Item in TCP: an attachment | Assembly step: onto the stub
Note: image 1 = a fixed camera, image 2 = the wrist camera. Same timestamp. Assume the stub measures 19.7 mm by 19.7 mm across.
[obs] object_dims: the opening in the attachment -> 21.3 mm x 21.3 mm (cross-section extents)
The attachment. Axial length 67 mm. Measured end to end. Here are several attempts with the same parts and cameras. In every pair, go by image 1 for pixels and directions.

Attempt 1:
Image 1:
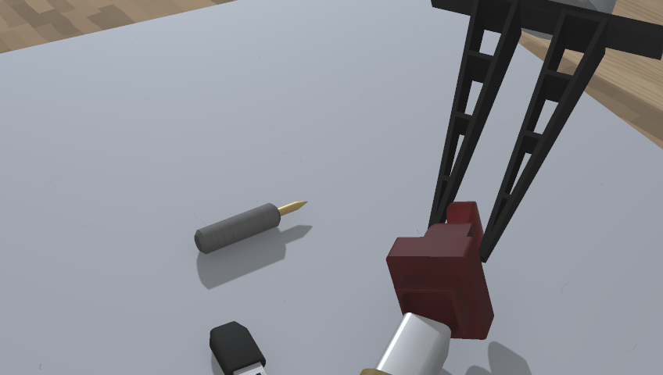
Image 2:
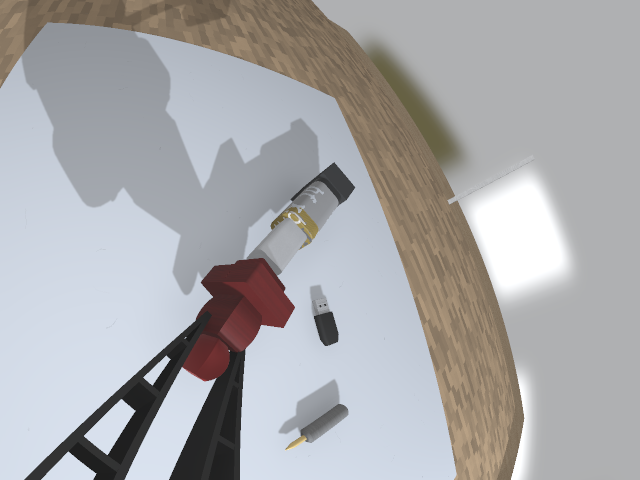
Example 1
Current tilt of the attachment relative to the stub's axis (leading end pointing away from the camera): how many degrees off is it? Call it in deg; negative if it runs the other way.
-2.7

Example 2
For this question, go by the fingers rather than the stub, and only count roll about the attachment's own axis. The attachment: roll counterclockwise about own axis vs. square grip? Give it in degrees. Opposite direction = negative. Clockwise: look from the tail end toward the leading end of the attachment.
-18.8

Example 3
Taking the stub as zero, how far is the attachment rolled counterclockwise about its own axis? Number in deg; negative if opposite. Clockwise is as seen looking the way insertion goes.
-18.7

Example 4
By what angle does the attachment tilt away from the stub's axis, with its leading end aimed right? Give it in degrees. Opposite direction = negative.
2.9
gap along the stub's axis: 8.2 mm

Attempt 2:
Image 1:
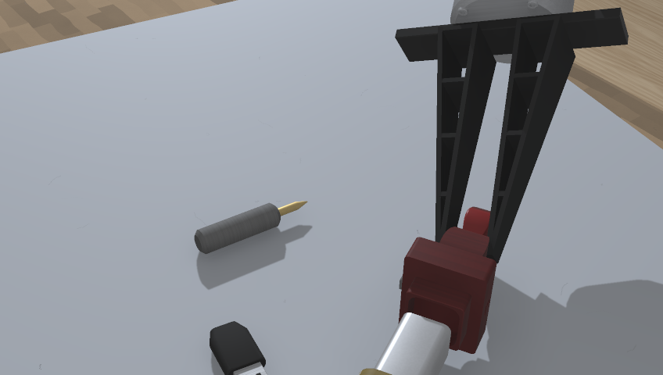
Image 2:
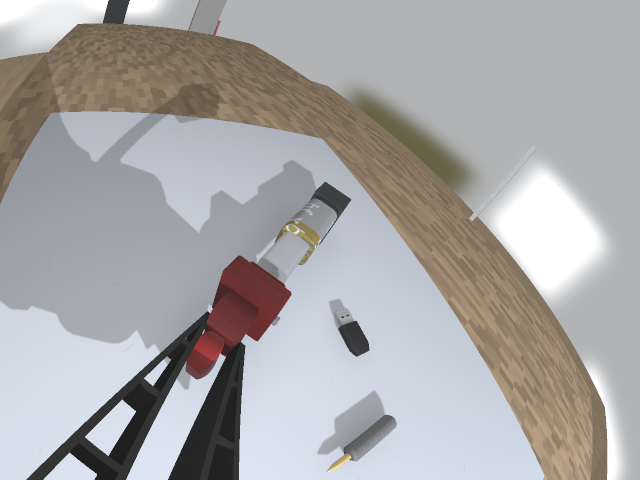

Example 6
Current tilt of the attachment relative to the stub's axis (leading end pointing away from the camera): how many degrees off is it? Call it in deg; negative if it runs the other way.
-0.1

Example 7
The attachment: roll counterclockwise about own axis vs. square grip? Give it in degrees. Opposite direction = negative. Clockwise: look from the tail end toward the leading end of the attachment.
18.6

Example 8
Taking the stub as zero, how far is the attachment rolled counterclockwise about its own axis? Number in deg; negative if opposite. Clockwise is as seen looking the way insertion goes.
0.0

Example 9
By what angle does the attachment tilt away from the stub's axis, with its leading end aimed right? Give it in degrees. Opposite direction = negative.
0.0
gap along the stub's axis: 8.4 mm
